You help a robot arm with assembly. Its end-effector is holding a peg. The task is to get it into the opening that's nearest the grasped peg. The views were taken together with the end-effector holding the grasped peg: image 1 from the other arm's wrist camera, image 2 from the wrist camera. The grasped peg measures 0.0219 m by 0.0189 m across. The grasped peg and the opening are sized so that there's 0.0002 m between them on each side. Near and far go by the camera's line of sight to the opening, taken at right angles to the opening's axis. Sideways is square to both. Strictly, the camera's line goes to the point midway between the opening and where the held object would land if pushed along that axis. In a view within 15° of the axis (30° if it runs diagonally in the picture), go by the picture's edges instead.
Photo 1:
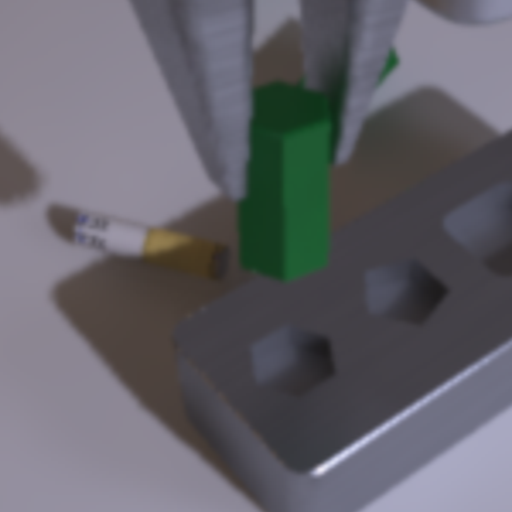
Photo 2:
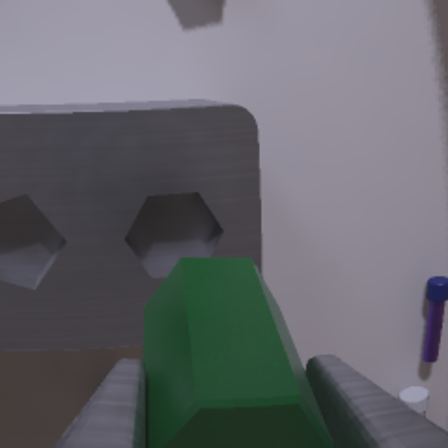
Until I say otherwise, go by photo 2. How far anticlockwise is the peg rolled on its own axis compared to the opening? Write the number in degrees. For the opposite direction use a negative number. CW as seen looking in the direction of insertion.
-4
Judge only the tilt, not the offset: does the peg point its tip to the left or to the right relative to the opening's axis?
Right
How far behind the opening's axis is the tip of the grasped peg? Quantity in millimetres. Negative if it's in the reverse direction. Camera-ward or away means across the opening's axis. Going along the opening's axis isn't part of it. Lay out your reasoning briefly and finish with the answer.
Photo 2: tip at (212, 305), opening at (174, 236)
Photo 1: tip at (283, 253), opening at (293, 360)
Let g be the gap along the axis, d the offset away from photo 2's camera, and s the offset to the right in photo 2
s ≈ -0.7 mm
In photo 2 it looks 13.3 mm out along the axis: 0.31 g + 0.95 d + 0.01 s = 13.3
In photo 1 it looks 23.2 mm out along the axis: 0.6 g + 0.38 d - 0.7 s = 23.2
Solving: g = 36.5 mm, d = 2.1 mm
Answer: 2.1
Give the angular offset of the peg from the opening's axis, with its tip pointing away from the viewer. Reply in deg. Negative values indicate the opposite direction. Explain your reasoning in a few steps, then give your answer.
Tip at (212, 305)
30 mm back along its center line: (235, 430)
If it were straight, that would be at (269, 397)
The difference has a component of 15.5 px away from the viewer
At about 6.4 px/mm, that's 15.5 / 6.4 = 2.4 mm
Its rear end leans asin(2.4 / 30) = 5° that way, so its tip points toward the viewer
Answer: -5
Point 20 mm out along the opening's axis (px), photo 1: (291, 307)
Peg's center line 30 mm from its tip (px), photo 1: (280, 130)
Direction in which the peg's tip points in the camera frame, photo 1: [-0.04, 0.68, 0.73]
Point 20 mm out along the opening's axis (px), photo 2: (191, 263)
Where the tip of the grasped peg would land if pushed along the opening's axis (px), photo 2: (176, 244)
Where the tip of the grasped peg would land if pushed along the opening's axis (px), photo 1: (287, 355)
